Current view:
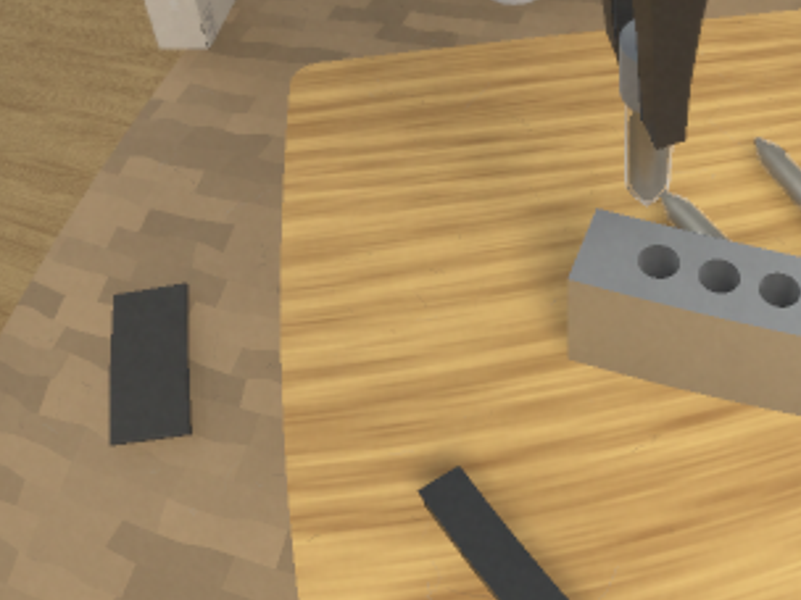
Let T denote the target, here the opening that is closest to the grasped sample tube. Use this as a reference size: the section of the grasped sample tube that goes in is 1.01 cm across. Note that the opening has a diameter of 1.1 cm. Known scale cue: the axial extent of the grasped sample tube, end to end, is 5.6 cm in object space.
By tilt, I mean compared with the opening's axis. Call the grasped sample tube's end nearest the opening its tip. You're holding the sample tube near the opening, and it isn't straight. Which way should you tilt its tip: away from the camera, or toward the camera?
toward
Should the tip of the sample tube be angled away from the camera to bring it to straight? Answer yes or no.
no
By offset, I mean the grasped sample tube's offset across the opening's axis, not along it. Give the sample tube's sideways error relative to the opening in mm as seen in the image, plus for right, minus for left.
-4.8 mm
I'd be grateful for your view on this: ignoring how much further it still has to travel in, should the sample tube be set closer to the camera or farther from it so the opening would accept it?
farther
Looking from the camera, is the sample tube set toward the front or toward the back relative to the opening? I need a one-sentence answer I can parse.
It is set toward the front.
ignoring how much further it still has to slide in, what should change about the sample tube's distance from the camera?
make it farther
